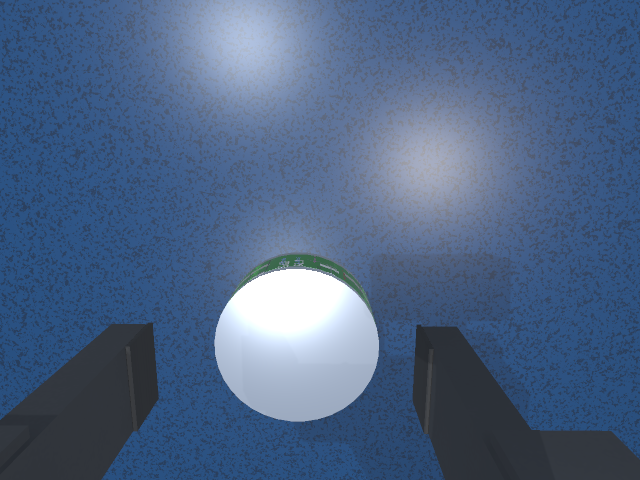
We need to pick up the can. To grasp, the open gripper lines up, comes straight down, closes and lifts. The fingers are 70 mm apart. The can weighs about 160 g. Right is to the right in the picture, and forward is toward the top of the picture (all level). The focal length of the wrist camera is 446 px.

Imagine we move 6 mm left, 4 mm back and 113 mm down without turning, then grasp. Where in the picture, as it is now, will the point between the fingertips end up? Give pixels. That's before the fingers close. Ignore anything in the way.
[292, 264]

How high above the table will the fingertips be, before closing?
24 mm

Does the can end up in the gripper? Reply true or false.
false

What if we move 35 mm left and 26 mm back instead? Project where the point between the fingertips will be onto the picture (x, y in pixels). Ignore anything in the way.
[163, 446]

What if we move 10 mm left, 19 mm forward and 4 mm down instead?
[246, 290]
